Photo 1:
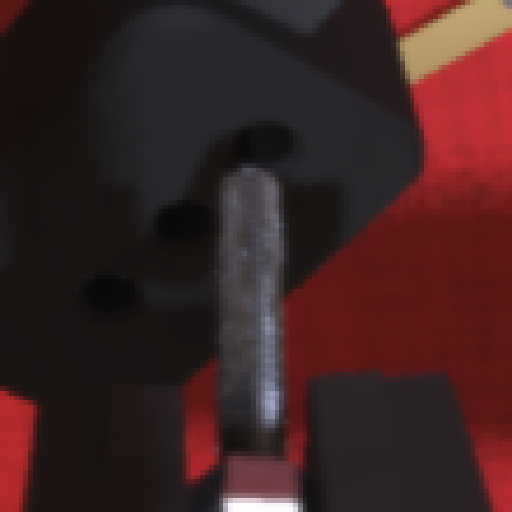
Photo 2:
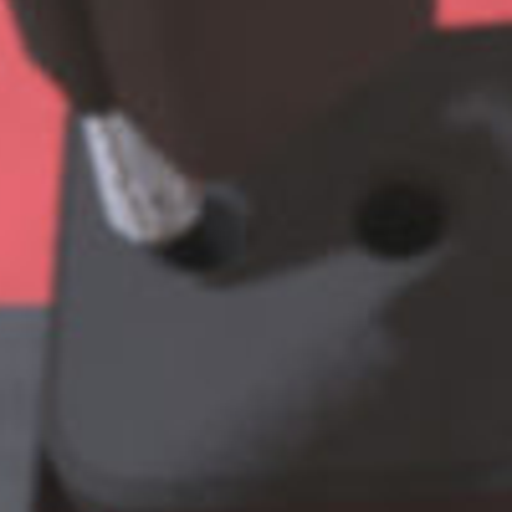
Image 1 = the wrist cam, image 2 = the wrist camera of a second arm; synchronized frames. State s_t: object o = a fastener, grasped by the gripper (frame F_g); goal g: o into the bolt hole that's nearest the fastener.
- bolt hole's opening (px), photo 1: (264, 151)
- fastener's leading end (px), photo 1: (248, 189)
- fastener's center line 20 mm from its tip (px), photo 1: (250, 345)
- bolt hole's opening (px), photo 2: (197, 225)
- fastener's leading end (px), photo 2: (154, 203)
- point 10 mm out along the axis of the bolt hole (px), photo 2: (177, 144)
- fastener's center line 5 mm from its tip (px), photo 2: (145, 163)
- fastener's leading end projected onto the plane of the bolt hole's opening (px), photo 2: (175, 278)
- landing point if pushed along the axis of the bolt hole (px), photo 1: (241, 124)
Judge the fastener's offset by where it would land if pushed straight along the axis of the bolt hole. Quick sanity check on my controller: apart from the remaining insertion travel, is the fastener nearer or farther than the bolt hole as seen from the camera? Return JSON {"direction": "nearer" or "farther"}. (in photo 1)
{"direction": "nearer"}
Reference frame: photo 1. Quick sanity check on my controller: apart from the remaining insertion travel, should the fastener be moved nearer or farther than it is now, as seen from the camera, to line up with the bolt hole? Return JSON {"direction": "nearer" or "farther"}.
{"direction": "farther"}
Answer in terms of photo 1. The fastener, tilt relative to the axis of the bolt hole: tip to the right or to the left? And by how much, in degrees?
right, 4°
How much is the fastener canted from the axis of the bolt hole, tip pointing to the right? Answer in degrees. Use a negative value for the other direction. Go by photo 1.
4
